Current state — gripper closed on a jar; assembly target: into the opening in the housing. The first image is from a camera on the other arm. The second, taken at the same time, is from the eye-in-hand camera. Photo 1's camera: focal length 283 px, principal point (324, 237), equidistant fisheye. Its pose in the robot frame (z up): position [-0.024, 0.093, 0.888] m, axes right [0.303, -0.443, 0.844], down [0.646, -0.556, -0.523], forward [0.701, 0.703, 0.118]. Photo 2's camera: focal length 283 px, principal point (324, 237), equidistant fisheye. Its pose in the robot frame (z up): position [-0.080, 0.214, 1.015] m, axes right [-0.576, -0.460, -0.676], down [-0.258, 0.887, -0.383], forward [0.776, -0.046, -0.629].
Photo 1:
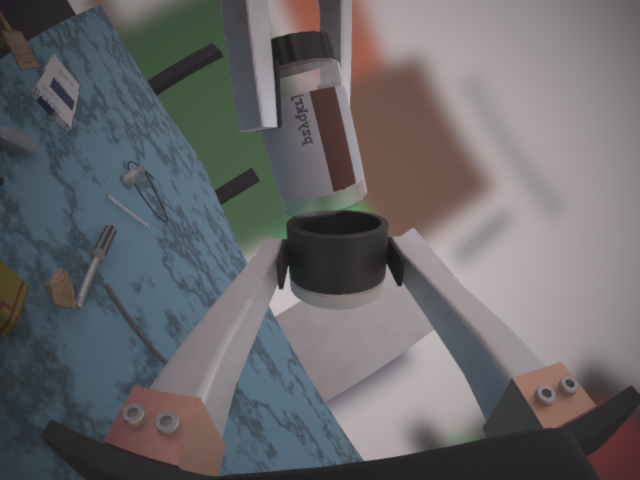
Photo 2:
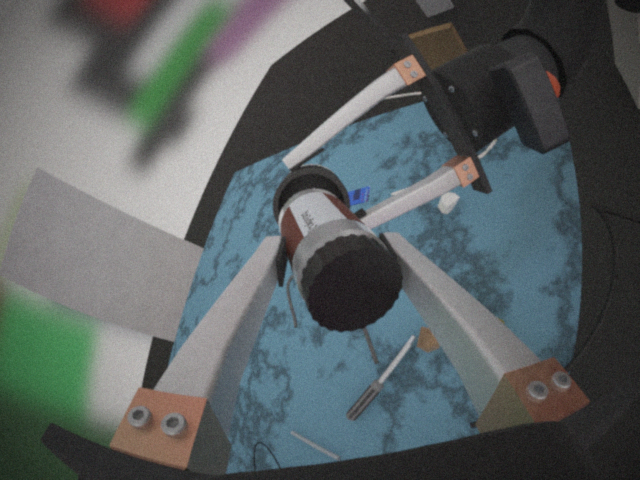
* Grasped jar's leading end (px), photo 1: (325, 202)
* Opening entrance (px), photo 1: (337, 221)
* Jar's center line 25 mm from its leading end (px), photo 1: (313, 153)
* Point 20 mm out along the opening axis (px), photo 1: (337, 180)
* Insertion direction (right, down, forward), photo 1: [0.02, 0.95, 0.32]
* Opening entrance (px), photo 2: (311, 207)
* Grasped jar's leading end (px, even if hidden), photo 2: (311, 220)
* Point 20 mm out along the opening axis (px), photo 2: (311, 215)
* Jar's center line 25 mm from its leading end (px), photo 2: (322, 237)
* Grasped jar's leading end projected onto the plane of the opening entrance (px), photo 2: (311, 216)
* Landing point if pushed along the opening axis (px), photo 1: (326, 219)
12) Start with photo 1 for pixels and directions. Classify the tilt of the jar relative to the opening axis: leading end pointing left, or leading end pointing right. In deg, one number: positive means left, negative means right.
-12
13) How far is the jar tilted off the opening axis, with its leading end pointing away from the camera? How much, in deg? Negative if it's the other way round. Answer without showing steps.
8
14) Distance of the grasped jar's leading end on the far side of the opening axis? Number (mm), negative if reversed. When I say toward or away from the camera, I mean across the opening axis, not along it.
3
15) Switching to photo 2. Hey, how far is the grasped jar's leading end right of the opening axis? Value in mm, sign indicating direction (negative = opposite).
0
